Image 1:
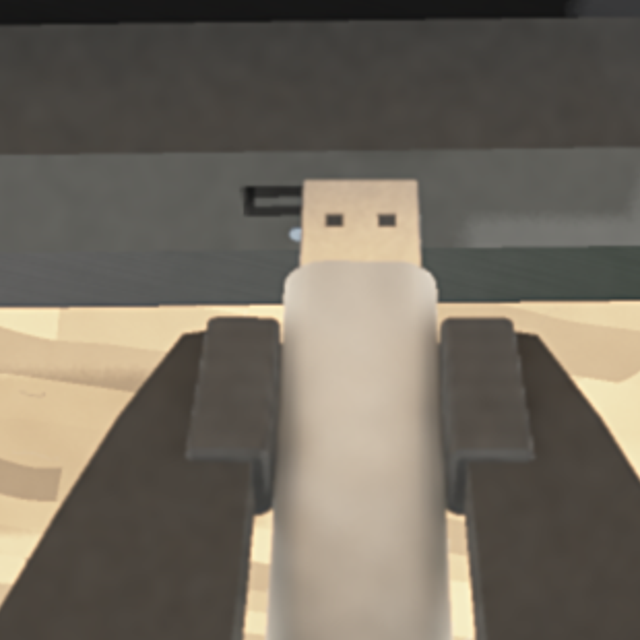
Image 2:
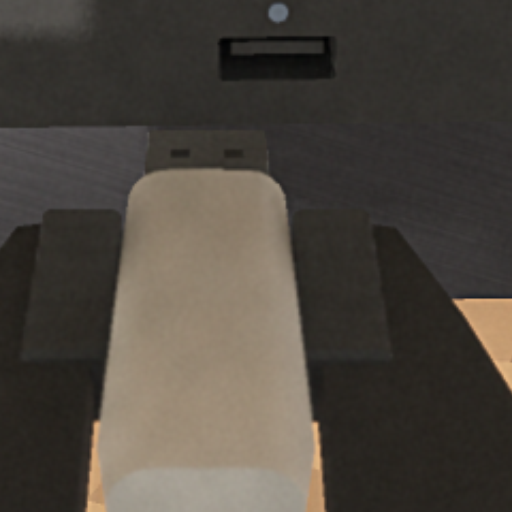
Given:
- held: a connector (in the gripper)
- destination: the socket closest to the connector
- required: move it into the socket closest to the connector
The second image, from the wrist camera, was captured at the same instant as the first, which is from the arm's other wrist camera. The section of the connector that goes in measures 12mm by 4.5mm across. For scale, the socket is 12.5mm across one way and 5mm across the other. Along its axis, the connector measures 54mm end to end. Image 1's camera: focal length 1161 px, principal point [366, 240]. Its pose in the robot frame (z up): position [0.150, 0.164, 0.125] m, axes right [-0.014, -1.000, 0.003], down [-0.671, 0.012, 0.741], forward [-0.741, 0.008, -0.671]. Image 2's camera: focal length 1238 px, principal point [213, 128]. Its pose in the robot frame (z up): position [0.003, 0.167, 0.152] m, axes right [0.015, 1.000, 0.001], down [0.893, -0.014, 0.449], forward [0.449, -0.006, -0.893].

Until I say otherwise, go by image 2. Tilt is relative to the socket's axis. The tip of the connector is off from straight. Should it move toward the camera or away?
toward
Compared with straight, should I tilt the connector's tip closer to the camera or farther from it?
Closer to the camera.
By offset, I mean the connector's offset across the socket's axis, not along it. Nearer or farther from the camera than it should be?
farther
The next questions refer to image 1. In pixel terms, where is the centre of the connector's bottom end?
[360, 193]
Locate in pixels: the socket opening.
[295, 201]
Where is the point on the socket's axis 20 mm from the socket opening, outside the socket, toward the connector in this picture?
[288, 341]
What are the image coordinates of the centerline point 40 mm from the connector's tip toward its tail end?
[359, 548]
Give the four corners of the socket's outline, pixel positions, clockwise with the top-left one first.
[239, 186], [350, 185], [351, 215], [243, 216]
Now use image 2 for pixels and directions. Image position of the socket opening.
[277, 58]
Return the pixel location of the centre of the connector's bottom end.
[207, 149]
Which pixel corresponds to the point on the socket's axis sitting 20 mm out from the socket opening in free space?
[287, 146]
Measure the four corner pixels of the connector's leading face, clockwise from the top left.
[148, 129], [265, 129], [264, 168], [149, 168]
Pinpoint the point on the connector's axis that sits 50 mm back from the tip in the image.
[205, 471]
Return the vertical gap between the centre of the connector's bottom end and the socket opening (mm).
6.2 mm
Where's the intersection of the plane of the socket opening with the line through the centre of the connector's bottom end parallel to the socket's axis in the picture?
[207, 122]
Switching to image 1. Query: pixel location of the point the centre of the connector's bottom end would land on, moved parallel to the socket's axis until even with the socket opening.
[360, 153]
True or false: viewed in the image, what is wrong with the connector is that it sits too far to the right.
True
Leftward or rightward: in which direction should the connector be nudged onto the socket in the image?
Leftward
